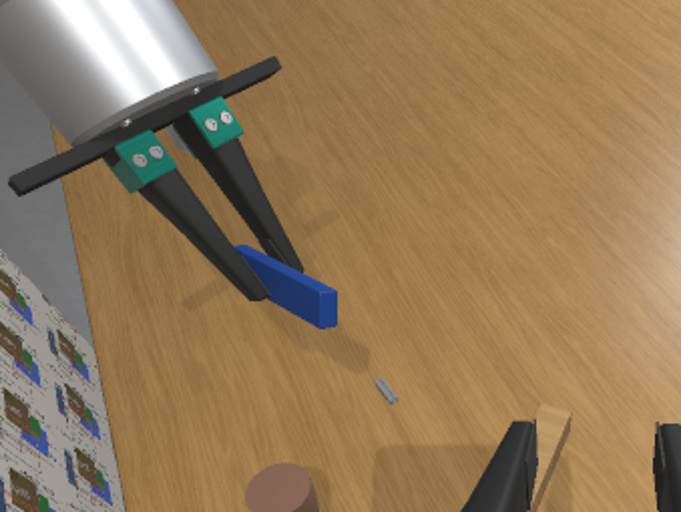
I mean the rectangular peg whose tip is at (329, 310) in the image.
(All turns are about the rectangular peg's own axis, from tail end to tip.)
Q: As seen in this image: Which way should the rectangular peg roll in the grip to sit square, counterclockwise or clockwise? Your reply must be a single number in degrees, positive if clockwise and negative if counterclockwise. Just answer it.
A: -27

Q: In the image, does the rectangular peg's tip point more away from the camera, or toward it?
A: toward

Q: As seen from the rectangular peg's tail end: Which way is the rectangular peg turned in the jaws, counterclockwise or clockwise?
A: counterclockwise

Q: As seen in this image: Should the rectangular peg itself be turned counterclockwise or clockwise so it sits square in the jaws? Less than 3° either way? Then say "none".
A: counterclockwise
